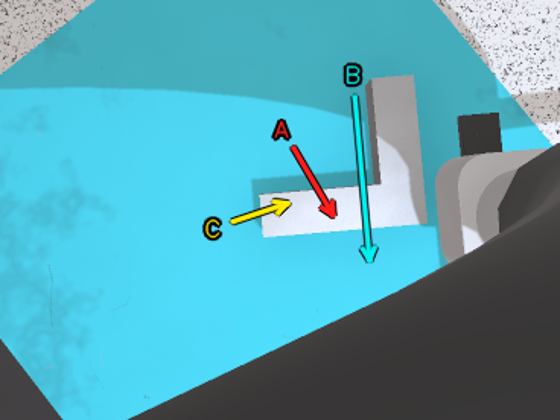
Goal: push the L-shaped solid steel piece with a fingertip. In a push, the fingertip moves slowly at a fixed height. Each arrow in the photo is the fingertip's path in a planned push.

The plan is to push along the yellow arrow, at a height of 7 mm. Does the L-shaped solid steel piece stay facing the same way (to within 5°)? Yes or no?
Yes
